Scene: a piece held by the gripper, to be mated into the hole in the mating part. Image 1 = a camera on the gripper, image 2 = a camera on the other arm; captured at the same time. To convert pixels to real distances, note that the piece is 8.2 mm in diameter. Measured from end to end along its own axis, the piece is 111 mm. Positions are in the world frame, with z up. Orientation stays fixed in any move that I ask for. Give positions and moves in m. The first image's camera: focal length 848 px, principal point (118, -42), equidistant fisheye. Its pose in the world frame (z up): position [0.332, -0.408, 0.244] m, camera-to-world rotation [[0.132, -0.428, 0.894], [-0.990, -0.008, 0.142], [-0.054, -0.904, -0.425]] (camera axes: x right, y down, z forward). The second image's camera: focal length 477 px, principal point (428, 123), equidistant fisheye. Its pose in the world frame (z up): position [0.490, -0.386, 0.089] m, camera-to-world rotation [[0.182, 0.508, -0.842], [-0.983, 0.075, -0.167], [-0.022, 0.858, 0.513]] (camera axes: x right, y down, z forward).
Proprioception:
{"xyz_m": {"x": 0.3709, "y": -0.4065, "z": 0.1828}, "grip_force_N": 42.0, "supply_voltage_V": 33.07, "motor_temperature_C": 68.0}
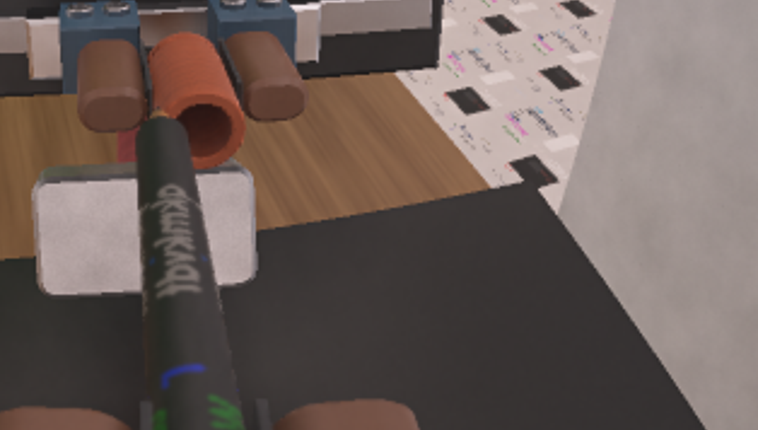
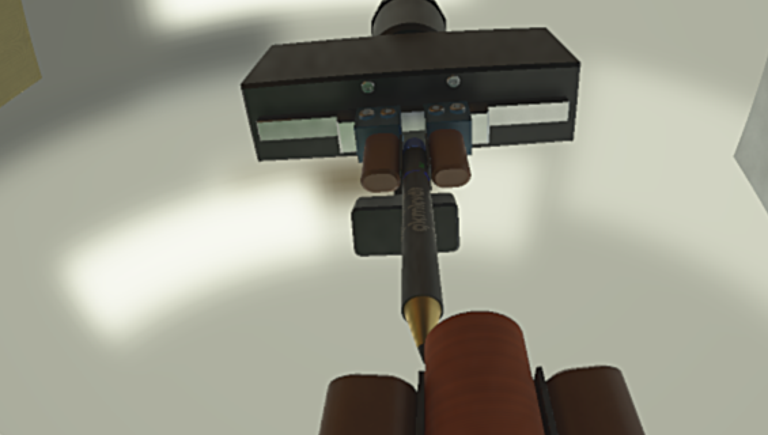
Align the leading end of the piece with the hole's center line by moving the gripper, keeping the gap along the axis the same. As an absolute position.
{"x": 0.3714, "y": -0.4142, "z": 0.1773}
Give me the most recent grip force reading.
42.0 N
